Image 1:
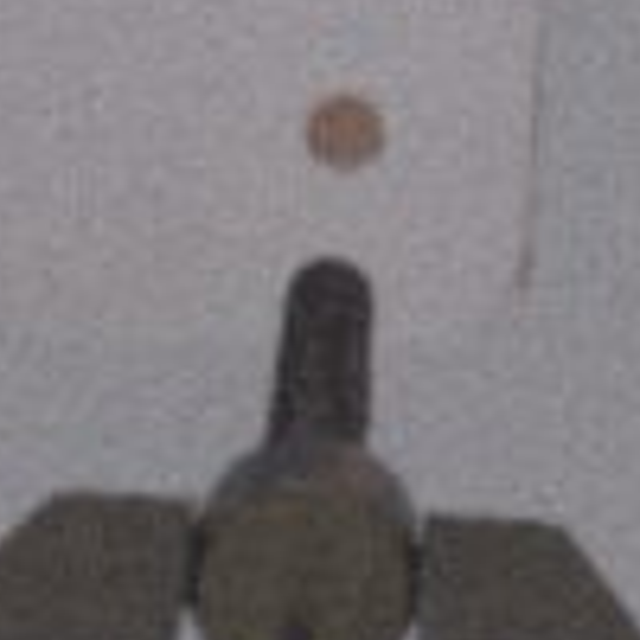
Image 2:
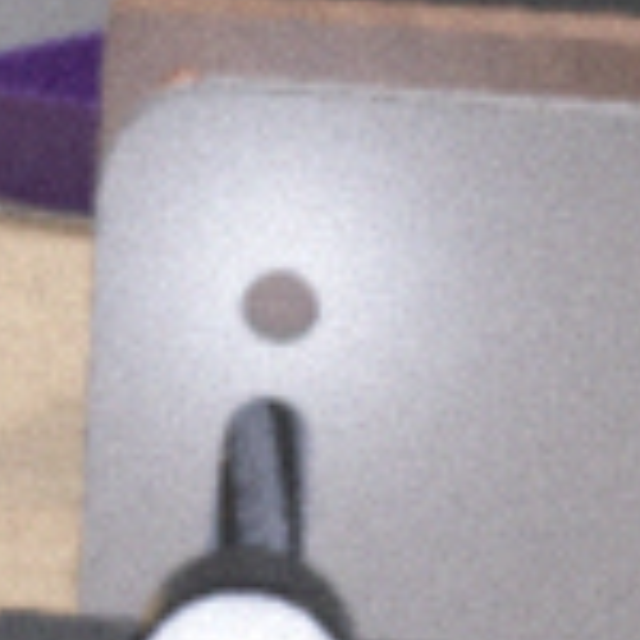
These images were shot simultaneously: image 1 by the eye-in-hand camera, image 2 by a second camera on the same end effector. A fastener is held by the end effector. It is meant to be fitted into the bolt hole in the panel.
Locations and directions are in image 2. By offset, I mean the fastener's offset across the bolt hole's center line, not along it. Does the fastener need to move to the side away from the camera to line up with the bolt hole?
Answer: Yes

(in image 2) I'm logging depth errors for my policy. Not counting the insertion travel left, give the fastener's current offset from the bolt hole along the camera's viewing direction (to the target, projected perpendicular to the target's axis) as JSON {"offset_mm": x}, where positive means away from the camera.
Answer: {"offset_mm": -1.7}

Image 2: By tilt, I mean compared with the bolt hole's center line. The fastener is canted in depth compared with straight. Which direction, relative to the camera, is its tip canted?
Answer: Away from the camera

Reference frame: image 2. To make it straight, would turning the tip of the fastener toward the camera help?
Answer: Yes

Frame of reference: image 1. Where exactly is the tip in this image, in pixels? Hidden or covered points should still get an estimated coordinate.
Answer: (329, 297)

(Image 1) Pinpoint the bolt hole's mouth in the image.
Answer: (344, 133)

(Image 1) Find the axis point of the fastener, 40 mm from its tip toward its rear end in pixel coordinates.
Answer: (303, 589)

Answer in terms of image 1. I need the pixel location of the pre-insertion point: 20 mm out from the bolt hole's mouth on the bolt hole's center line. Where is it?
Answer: (338, 201)

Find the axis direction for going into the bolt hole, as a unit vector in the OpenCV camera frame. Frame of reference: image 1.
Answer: [-0.05, -0.10, 0.99]

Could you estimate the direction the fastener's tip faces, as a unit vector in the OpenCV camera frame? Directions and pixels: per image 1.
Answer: [-0.05, -0.13, 0.99]

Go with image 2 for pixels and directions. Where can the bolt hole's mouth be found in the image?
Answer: (280, 307)

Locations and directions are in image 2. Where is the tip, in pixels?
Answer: (267, 437)

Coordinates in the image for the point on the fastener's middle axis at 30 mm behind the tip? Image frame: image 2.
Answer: (250, 612)

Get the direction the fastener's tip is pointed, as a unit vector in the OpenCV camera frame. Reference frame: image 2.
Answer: [0.04, -0.17, 0.98]

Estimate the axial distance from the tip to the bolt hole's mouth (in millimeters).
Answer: 36.9 mm

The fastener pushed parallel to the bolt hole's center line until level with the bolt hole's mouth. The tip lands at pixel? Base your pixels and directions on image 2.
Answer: (281, 287)

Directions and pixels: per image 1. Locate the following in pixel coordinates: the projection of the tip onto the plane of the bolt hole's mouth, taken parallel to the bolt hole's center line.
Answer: (343, 153)
